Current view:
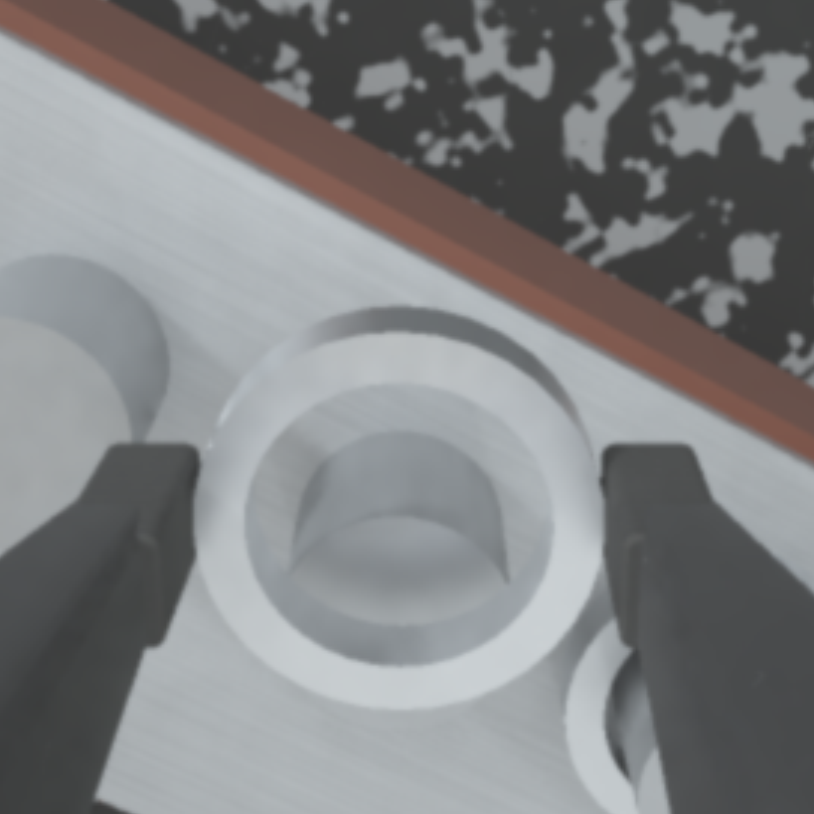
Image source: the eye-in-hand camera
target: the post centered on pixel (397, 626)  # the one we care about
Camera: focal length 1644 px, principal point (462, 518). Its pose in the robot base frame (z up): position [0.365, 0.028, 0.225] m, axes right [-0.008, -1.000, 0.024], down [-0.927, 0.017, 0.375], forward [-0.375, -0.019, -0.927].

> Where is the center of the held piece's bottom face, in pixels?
(401, 493)
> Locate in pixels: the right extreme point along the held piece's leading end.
(595, 500)
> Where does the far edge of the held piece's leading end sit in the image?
(397, 665)
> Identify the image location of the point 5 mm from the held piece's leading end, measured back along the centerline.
(400, 513)
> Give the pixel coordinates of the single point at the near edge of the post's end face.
(400, 517)
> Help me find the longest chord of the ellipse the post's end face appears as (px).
235
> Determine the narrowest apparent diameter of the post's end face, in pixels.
211
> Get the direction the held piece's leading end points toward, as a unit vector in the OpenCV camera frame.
[-0.01, -0.39, 0.92]
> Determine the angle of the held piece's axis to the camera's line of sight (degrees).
22
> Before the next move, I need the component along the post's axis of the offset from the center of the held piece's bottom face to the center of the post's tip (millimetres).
8
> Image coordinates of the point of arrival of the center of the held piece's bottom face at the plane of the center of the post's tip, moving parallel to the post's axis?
(402, 465)
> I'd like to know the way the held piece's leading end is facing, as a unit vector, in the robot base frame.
[0.02, -0.02, -1.00]
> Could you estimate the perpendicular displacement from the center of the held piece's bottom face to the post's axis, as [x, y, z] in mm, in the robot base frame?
[-18.3, 1.0, 0.0]
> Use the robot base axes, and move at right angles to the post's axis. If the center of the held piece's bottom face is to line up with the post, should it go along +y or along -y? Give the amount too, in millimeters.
1 mm +y
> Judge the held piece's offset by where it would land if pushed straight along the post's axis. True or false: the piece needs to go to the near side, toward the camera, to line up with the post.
False
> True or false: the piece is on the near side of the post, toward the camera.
True
